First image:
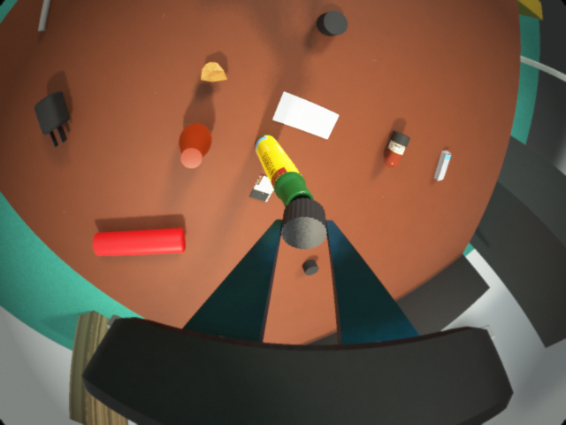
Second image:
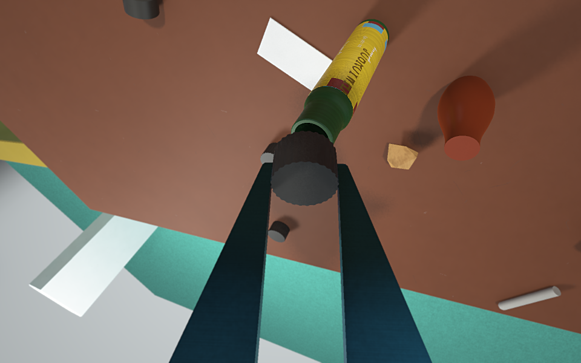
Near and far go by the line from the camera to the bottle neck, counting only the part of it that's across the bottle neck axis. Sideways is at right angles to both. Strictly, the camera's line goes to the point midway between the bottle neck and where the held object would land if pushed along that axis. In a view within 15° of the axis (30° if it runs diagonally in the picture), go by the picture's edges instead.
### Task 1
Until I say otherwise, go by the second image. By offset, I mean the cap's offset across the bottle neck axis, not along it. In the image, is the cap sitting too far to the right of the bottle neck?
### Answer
Yes
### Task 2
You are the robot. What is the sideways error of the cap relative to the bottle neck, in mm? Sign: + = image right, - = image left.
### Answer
+1.3 mm
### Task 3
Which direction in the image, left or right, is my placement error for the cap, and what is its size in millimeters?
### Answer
Right, 1.3 mm
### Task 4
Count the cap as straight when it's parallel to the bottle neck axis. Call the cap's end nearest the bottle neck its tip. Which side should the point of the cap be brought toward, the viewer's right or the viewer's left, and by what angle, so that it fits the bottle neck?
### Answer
The viewer's right, 20°
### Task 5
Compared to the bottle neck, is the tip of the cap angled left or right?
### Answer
Left.
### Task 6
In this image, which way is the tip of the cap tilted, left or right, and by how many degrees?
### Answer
Left, 20 degrees
